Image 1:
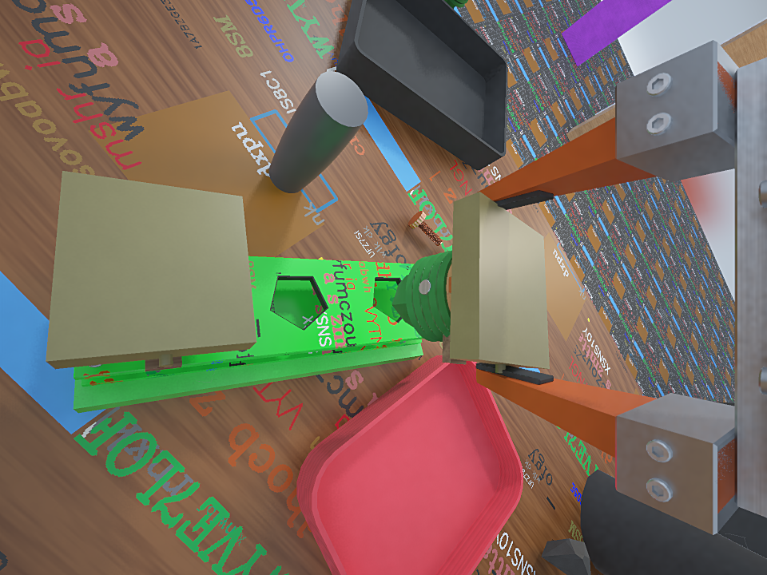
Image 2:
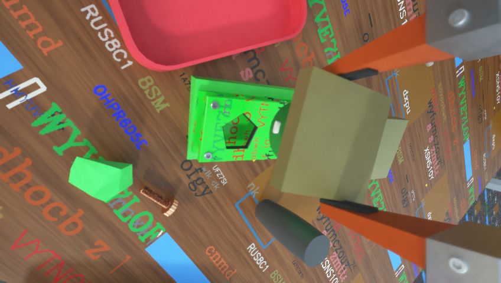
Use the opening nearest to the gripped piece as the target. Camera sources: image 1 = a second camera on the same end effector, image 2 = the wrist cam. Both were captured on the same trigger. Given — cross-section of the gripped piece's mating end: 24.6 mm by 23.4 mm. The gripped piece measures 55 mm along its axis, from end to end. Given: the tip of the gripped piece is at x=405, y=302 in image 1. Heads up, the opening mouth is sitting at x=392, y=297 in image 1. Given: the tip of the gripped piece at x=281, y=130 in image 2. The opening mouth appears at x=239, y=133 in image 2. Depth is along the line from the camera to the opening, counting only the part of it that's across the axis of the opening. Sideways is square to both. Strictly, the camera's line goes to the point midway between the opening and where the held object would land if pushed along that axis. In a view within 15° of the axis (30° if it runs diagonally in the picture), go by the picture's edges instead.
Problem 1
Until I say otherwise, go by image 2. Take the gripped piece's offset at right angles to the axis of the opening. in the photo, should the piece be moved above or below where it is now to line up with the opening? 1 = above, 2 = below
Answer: 2
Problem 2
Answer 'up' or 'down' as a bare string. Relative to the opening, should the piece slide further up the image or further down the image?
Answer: down
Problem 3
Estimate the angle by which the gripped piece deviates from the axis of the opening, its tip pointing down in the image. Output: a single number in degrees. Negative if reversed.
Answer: 8
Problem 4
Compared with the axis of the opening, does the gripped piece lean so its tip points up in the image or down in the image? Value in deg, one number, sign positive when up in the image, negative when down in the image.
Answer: -8
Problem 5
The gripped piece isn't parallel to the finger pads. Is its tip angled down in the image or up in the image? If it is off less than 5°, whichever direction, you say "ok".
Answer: Up
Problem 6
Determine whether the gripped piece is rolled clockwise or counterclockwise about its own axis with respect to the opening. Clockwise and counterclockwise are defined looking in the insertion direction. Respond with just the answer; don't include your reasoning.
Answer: Clockwise
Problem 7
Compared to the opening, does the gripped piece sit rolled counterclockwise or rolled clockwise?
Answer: Clockwise
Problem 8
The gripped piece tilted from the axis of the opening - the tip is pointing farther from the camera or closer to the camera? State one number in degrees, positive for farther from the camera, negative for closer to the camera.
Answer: 13
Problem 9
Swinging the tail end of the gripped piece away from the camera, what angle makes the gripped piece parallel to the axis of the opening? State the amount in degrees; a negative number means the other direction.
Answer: 13
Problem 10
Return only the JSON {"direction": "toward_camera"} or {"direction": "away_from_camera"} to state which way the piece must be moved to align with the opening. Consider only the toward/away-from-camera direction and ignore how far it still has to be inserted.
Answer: {"direction": "toward_camera"}
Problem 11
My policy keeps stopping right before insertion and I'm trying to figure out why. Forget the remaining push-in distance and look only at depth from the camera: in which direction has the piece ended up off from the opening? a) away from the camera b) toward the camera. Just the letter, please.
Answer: a
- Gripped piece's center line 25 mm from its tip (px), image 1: x=448, y=296
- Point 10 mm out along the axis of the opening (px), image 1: x=402, y=291
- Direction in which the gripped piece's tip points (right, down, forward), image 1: [-0.67, 0.13, 0.73]
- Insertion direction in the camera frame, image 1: [-0.53, 0.36, 0.77]
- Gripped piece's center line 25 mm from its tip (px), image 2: x=303, y=134
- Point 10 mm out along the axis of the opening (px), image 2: x=246, y=138
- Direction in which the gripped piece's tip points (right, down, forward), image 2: [-0.37, -0.13, 0.92]
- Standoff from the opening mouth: 28.5 mm
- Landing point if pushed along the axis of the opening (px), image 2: x=260, y=118
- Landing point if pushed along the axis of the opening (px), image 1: x=375, y=319
